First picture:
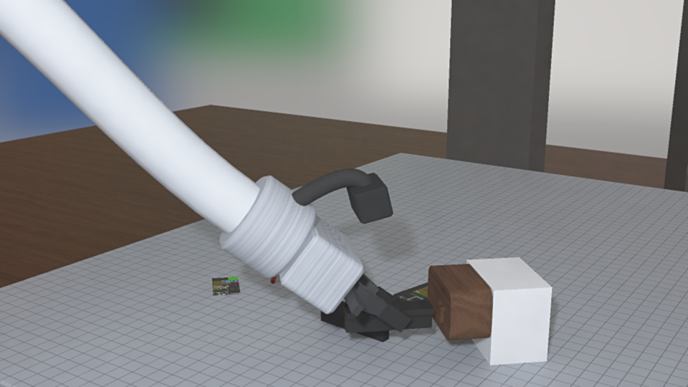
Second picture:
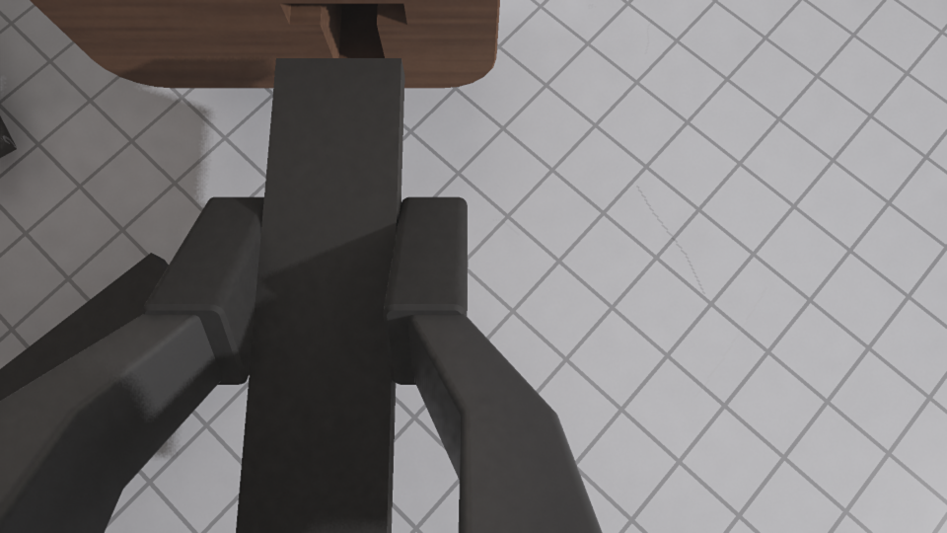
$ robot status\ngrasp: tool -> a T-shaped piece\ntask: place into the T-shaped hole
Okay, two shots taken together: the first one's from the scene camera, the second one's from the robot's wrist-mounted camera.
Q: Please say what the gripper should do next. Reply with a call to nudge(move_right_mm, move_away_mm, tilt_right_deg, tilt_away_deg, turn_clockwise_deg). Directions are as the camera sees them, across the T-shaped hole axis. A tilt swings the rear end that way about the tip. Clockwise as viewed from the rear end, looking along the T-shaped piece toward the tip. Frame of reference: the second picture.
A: nudge(0.0, 0.1, 0, 0, 0)
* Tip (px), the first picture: (430, 314)
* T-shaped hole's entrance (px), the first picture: (442, 314)
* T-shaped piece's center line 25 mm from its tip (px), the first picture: (400, 316)
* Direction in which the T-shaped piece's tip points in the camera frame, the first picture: [0.99, -0.04, 0.15]
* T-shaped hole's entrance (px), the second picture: (353, 40)
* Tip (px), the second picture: (350, 90)
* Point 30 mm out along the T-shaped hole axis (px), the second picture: (344, 210)
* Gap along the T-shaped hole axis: 9 mm
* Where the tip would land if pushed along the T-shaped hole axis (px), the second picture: (353, 40)
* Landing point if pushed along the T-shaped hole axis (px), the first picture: (442, 314)
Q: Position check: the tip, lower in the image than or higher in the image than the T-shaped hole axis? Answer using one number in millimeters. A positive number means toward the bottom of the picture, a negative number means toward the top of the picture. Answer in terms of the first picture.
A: 0
